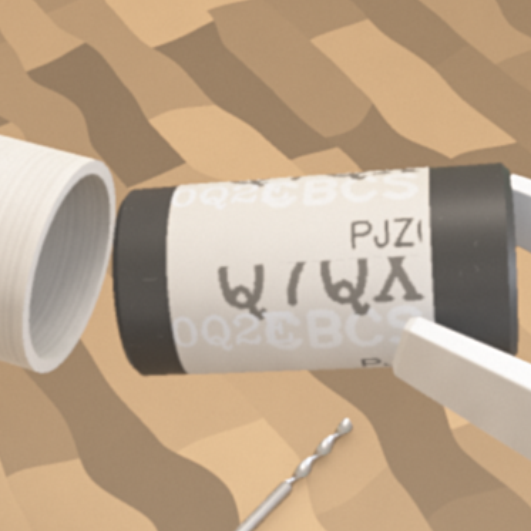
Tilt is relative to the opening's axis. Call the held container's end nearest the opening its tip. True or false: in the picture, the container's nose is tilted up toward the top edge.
False
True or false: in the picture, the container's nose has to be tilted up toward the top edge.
True
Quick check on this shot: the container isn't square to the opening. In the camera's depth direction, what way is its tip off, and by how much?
Toward the camera, 3°
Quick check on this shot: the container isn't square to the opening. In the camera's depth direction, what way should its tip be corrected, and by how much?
Away from the camera, 3°
